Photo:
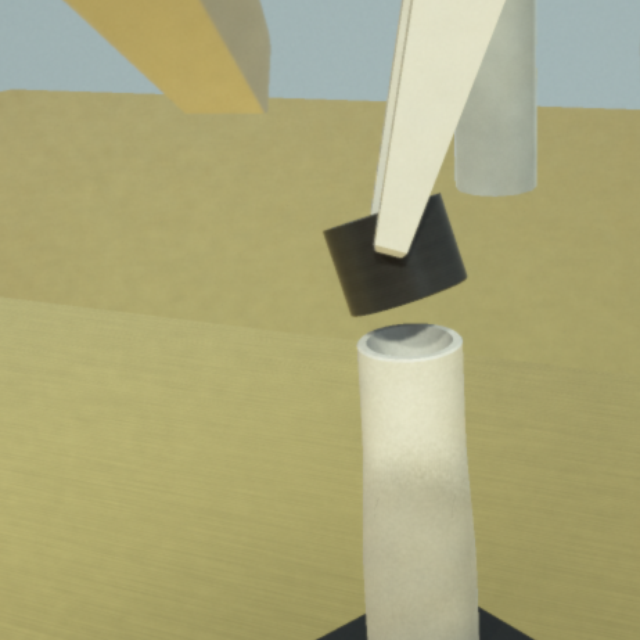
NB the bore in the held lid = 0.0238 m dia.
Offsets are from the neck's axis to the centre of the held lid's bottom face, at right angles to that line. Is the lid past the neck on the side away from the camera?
Yes
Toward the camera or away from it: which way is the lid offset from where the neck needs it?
Away
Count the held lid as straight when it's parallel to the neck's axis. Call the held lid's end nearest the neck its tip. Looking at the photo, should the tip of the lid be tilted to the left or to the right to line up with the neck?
To the left.
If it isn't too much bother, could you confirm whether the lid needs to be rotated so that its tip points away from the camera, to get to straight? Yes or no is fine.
Yes
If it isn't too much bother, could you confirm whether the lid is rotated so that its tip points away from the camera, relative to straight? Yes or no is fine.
No
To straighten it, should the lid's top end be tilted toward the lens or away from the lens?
Toward the lens, 12.9 degrees.
